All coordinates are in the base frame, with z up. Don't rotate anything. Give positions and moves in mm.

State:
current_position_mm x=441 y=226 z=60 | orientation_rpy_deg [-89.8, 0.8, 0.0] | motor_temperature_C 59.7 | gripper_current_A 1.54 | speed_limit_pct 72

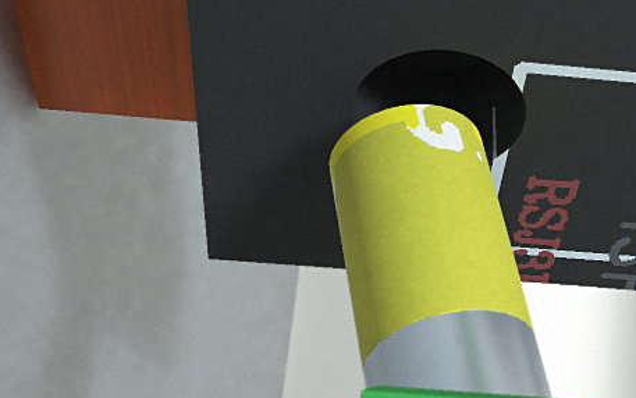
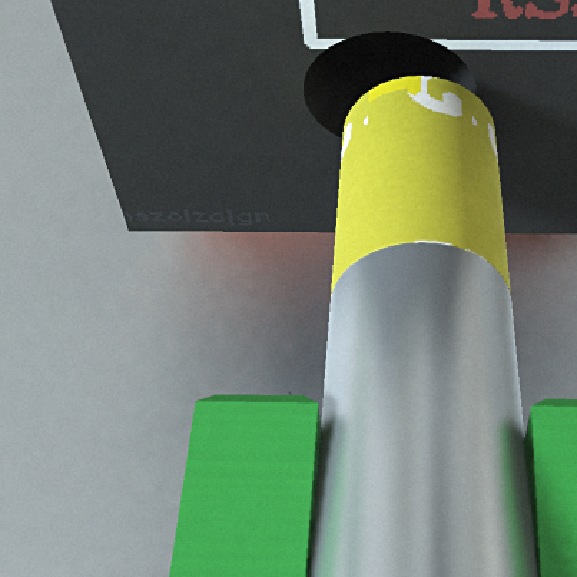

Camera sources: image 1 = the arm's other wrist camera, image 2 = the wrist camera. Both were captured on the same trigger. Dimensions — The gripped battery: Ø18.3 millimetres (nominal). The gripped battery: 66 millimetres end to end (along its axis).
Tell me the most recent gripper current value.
1.54 A
